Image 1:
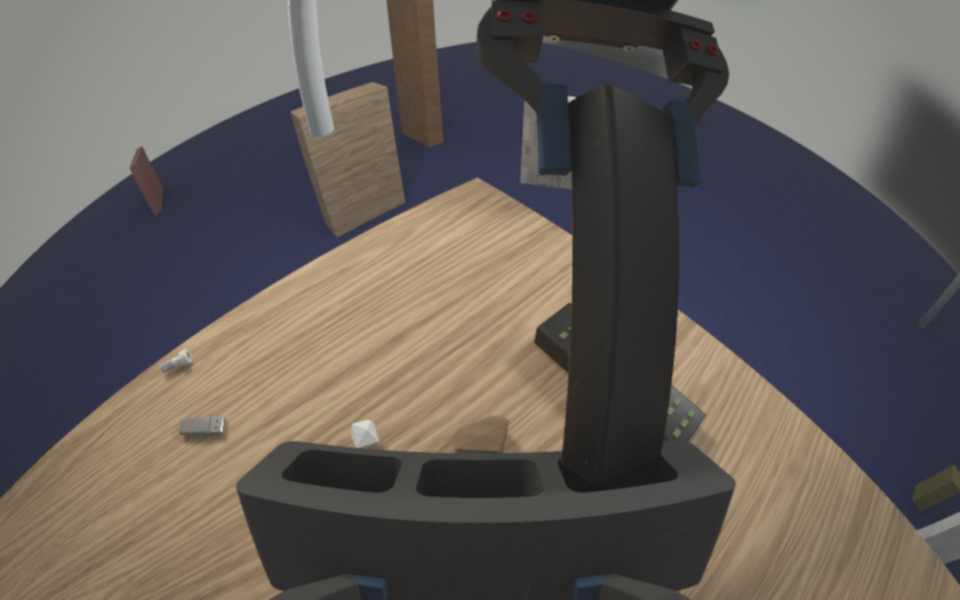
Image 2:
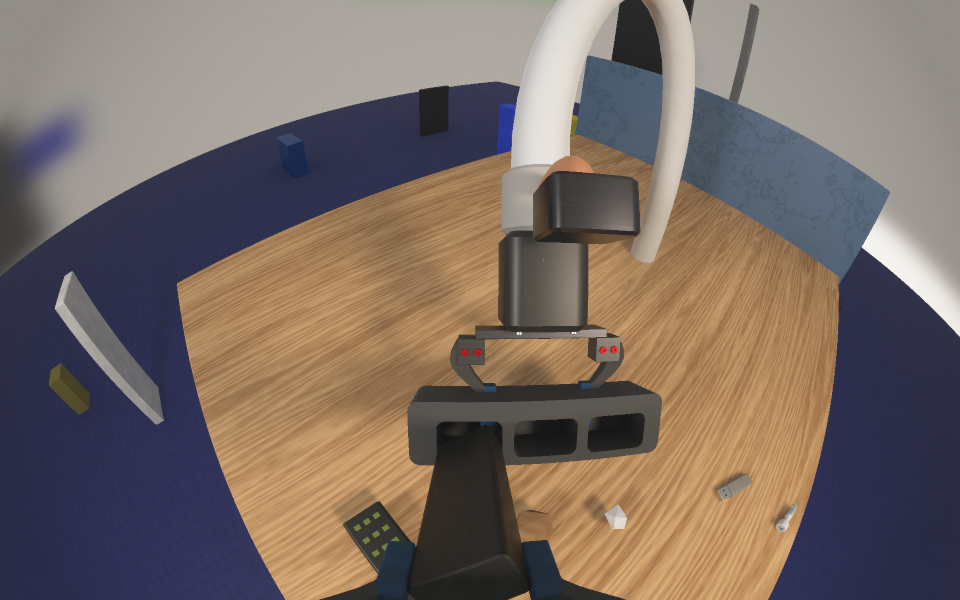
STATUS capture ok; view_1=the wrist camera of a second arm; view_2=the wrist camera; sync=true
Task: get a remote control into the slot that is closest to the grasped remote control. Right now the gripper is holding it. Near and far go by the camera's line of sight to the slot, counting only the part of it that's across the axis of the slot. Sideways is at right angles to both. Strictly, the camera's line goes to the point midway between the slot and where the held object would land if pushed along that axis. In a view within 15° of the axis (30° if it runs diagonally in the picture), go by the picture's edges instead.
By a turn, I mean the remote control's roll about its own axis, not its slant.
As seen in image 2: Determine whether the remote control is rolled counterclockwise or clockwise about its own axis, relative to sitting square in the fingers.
counterclockwise
